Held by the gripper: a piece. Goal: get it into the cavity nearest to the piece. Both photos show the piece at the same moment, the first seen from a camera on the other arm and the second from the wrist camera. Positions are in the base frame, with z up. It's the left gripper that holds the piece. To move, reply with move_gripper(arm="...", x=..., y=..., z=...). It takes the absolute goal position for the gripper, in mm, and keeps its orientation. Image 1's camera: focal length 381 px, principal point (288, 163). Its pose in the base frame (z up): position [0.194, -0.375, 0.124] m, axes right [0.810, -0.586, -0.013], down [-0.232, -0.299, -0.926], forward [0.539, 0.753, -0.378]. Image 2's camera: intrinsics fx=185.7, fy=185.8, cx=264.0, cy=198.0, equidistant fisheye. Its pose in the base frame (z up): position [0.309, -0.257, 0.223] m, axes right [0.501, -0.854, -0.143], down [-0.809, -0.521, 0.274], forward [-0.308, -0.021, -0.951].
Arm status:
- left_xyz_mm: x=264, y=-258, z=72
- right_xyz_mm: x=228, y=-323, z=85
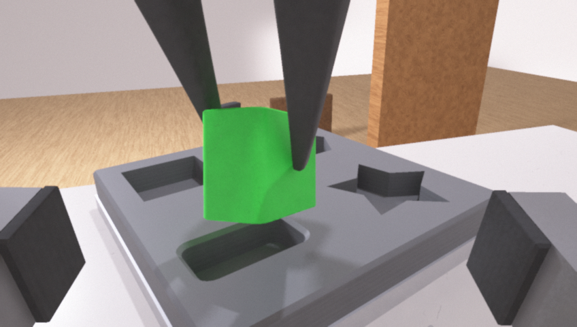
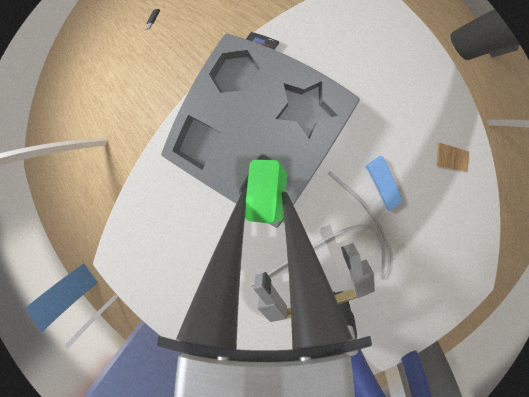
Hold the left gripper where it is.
move_gripper(arm="left", x=264, y=-258, z=72)
